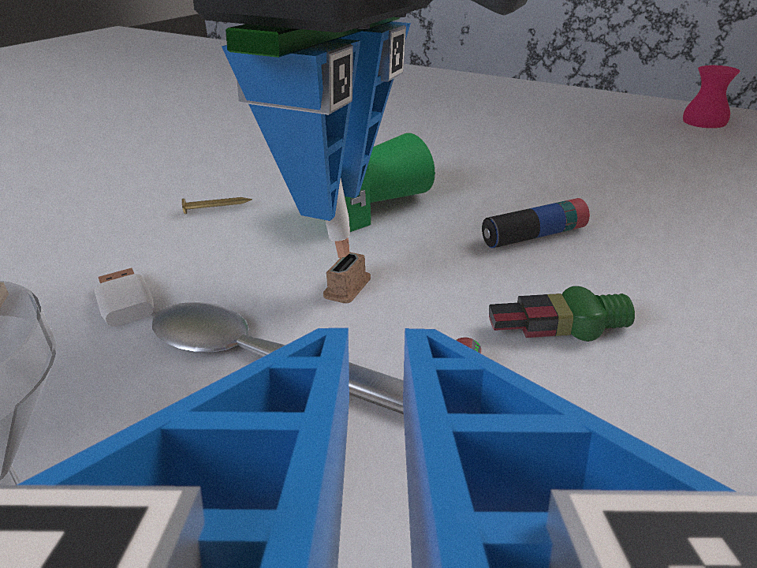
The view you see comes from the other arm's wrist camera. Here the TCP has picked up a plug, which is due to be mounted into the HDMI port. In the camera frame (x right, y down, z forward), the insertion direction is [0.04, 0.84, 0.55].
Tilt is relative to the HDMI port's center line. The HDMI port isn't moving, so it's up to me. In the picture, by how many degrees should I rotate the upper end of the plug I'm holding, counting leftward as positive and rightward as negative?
-7°
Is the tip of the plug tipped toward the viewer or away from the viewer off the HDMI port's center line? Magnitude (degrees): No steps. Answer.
Away, 1°
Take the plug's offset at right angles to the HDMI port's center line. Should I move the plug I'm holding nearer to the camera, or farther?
I should move it farther.
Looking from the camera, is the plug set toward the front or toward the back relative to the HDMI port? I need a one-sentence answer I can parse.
It is set toward the front.
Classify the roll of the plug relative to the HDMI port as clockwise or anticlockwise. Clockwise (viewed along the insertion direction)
Anticlockwise
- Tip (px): [343, 248]
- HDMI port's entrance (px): [345, 263]
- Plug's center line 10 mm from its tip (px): [339, 226]
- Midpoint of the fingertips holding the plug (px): [331, 204]
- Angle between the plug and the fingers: 12°
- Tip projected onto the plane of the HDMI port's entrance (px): [345, 268]
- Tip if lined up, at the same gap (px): [344, 242]
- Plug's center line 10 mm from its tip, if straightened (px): [342, 225]
